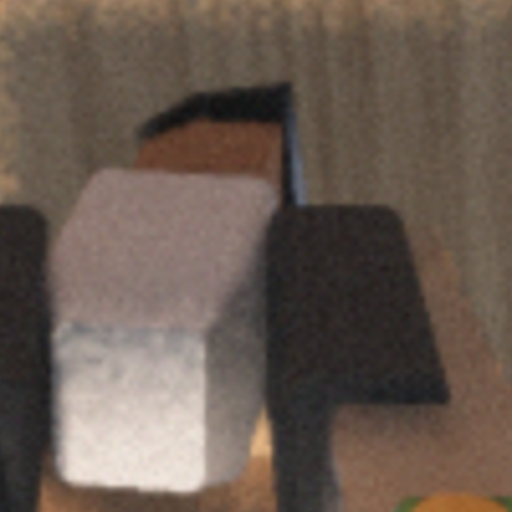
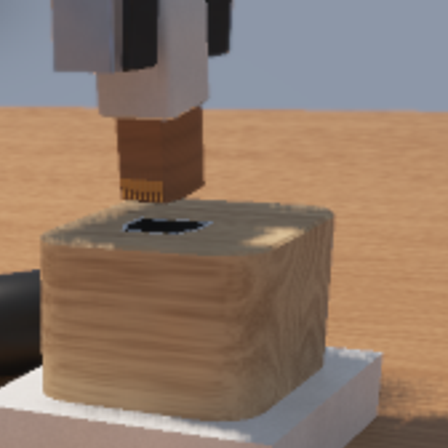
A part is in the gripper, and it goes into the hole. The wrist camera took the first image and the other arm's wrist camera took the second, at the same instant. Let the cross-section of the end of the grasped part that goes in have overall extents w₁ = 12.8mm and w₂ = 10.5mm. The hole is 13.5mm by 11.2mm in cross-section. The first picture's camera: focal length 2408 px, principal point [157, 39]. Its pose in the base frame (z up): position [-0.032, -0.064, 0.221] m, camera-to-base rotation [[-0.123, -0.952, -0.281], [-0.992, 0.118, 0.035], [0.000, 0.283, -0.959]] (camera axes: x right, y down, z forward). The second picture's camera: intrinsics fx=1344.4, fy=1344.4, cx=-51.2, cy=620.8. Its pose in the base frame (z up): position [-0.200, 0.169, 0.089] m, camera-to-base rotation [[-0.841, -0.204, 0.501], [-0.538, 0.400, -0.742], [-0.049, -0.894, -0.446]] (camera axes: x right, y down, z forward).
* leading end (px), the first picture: [212, 199]
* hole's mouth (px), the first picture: [222, 179]
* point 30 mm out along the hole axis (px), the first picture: [234, 332]
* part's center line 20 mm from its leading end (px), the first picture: [170, 303]
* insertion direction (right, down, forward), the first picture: [0.00, -0.28, 0.96]
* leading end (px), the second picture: [158, 193]
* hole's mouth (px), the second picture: [163, 226]
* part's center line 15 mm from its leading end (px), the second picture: [153, 106]
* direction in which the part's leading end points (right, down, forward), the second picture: [0.14, 0.82, 0.56]
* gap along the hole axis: 5.9 mm
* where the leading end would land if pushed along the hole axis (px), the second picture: [157, 227]
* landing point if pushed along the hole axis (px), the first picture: [210, 173]
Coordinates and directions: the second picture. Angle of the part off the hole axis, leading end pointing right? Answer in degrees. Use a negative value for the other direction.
4
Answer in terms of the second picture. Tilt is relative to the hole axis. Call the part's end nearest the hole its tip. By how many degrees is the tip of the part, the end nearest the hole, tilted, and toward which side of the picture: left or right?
4° to the right
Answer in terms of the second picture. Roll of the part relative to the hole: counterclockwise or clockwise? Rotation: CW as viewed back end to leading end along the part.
clockwise
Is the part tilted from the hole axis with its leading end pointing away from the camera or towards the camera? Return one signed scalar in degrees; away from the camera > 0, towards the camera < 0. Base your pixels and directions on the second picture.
8
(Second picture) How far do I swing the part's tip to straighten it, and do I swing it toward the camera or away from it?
8°, toward the camera
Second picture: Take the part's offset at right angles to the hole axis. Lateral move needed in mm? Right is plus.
0.9 mm
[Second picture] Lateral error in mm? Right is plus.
-0.9 mm
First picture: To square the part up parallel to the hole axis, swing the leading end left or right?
left
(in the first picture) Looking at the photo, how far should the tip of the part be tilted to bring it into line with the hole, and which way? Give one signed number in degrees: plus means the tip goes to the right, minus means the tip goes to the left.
-9°
